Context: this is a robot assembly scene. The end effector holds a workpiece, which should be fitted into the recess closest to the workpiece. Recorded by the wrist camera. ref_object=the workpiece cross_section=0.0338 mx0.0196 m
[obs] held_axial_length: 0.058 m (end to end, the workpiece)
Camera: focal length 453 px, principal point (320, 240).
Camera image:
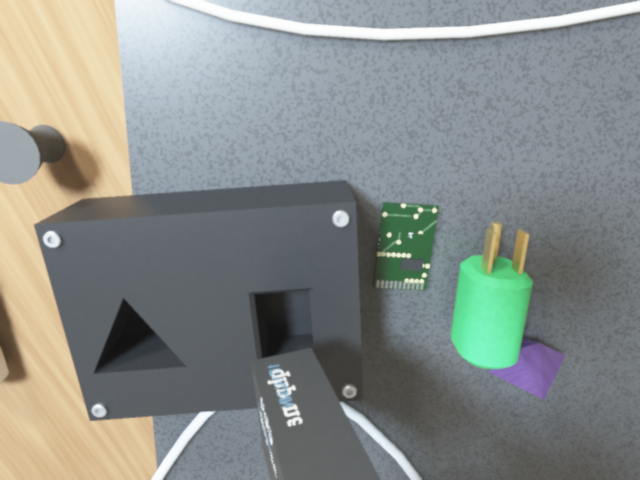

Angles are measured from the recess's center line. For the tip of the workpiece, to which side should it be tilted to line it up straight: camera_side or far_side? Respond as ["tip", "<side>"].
["tip", "camera_side"]

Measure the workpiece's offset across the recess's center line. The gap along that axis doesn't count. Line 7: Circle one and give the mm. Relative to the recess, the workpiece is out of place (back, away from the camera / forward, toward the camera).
Back, away from the camera, 8 mm

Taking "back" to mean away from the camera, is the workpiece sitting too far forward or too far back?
too far back

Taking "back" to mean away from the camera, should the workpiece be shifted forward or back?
forward

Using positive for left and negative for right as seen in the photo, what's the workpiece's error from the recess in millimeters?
-1 mm

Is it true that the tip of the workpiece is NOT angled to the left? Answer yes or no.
no
